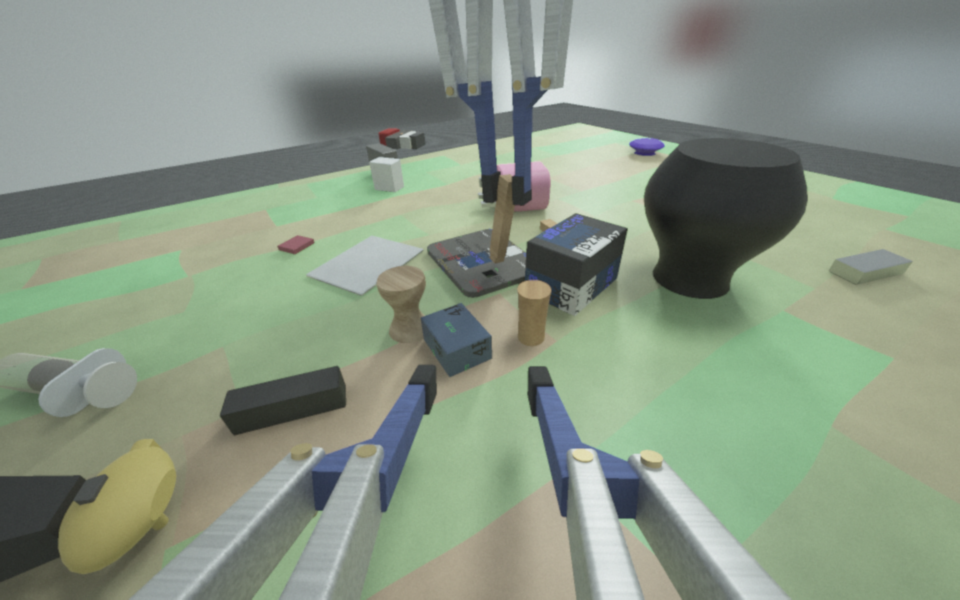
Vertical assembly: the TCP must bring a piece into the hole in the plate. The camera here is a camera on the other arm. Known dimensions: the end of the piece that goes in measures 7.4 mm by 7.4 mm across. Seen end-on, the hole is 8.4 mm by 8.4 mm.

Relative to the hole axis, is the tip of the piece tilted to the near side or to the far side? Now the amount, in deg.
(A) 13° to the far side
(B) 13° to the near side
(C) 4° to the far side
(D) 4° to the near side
C

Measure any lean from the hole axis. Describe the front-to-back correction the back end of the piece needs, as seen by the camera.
Leaning away from the camera

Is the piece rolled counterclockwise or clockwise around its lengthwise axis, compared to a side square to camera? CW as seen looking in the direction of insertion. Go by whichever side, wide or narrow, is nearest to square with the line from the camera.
counterclockwise

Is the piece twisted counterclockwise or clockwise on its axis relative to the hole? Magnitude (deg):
Can't tell exactly from this view: somewhere between 4° clockwise and 37° counterclockwise. I'd look again from closer, or from another side.

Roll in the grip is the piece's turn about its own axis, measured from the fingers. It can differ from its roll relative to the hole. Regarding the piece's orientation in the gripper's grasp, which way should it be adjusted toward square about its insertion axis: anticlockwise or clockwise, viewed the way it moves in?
Anticlockwise

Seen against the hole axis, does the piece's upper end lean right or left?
right

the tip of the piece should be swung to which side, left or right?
right

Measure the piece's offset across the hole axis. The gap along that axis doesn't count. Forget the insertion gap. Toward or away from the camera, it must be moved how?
Toward the camera

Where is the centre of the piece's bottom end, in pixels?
[496, 260]

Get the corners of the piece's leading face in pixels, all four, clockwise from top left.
[489, 258], [498, 256], [504, 261], [494, 264]

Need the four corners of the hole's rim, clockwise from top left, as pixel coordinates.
[481, 272], [491, 269], [497, 274], [487, 278]

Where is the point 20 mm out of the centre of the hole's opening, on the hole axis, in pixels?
[489, 247]

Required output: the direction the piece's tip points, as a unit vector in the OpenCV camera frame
[-0.10, 0.75, 0.65]

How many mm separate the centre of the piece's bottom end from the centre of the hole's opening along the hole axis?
6.5 mm

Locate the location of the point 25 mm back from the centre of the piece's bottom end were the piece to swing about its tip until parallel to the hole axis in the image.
[496, 226]

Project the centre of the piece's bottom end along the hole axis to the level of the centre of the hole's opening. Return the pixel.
[496, 268]
